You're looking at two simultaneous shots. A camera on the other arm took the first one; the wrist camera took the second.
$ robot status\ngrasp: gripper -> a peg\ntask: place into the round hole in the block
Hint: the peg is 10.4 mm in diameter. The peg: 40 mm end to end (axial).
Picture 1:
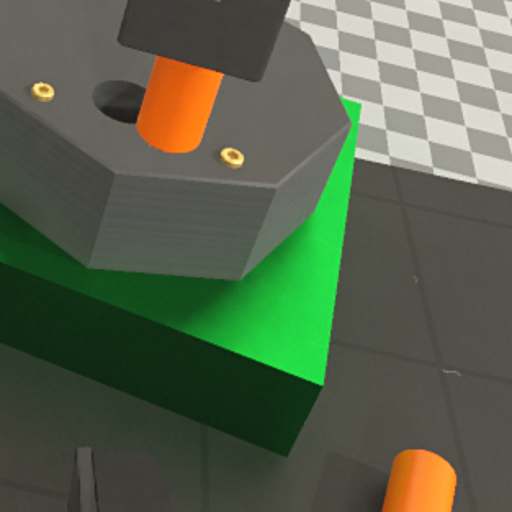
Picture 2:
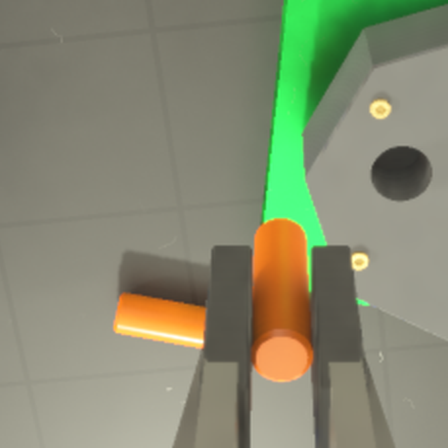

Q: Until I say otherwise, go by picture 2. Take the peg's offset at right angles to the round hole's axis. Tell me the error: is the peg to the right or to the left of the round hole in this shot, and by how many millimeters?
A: To the left, 26.0 millimeters
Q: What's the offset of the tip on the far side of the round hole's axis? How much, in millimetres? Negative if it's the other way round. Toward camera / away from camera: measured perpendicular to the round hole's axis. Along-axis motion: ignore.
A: 3.9
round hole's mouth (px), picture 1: (125, 101)
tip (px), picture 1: (167, 135)
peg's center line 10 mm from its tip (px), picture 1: (182, 86)
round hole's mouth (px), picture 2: (401, 173)
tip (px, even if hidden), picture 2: (280, 238)
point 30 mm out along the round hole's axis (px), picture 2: (419, 246)
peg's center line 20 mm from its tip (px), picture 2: (281, 293)
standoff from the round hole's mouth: 14.2 mm
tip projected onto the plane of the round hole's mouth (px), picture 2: (279, 205)
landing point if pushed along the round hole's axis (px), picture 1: (146, 200)
